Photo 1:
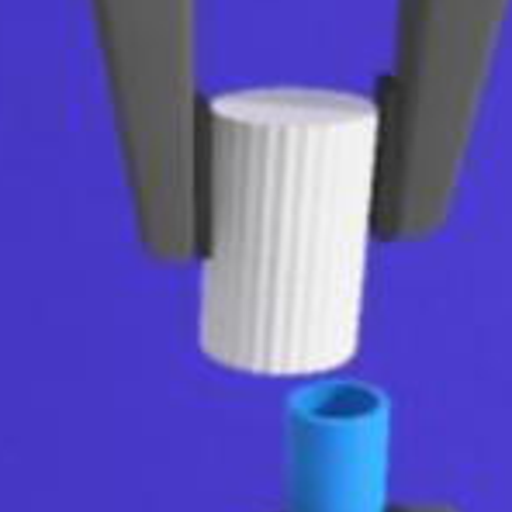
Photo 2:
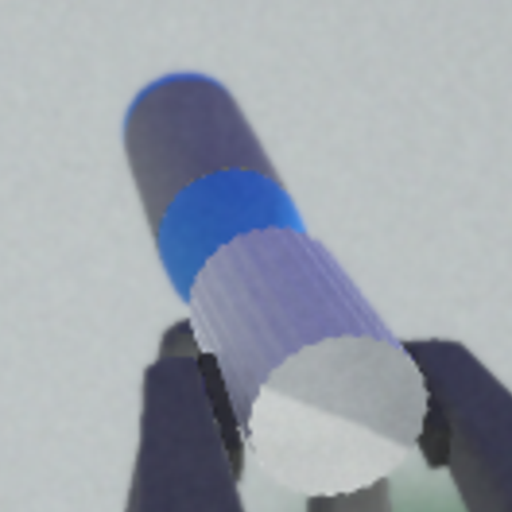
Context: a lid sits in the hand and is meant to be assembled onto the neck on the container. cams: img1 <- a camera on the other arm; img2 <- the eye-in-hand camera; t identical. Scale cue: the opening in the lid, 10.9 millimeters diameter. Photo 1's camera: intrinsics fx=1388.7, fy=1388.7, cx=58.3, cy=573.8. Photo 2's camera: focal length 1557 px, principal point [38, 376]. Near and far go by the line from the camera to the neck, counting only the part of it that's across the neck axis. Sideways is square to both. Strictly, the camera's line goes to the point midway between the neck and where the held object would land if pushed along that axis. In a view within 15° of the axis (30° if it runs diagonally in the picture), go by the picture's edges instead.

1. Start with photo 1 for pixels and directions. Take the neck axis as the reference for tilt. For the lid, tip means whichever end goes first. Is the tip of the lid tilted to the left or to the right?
The tip is tilted to the left.
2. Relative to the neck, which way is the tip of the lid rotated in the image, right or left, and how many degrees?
Left, 3 degrees
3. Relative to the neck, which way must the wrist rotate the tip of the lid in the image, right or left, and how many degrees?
Right, 3 degrees
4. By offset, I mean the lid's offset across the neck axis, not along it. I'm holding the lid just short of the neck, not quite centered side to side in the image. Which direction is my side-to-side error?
Leftward.
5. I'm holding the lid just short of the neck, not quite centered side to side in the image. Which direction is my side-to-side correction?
Rightward.
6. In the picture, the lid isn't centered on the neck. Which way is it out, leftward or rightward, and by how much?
Leftward, 6.4 mm
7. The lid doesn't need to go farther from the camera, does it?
No, it doesn't.
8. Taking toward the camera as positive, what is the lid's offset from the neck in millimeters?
-10.3 mm
